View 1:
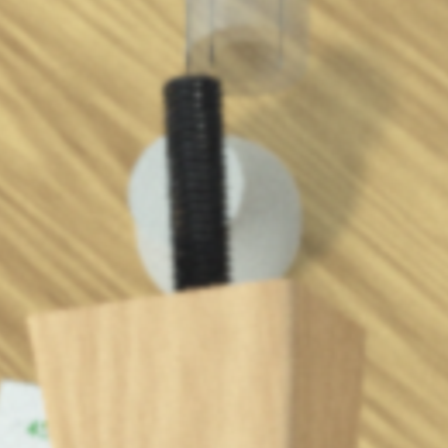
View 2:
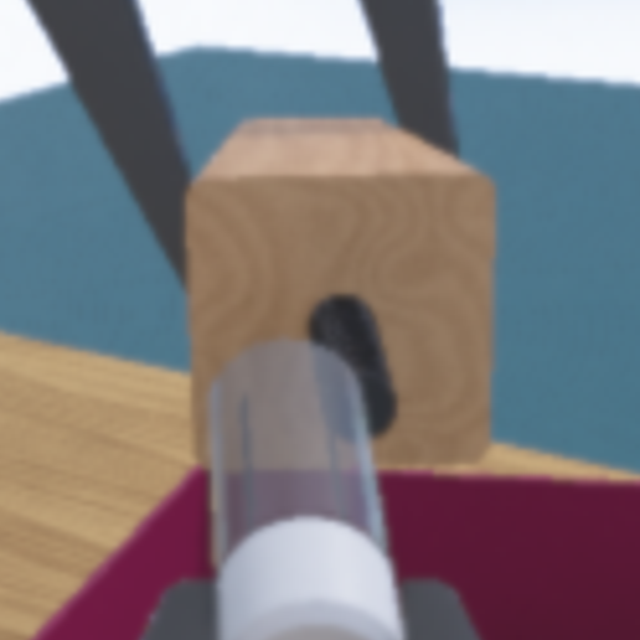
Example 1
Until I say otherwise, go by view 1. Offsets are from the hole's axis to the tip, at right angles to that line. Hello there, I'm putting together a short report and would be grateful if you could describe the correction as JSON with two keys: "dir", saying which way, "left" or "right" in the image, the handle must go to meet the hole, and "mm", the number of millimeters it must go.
{"dir": "right", "mm": 5.1}
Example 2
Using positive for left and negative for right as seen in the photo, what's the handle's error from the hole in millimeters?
+5.1 mm
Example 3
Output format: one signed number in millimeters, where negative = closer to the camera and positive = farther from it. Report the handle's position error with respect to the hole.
2.5
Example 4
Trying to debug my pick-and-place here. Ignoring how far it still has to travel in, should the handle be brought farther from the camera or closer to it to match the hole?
Closer
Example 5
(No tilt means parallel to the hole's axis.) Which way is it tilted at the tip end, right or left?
left
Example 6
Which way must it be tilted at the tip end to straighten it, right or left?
right
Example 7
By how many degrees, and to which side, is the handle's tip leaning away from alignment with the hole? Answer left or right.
3 degrees, left
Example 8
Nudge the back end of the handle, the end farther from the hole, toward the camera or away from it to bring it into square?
Toward the camera
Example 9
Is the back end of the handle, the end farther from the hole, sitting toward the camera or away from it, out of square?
Away from it
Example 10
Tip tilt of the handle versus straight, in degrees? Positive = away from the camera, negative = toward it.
-11°
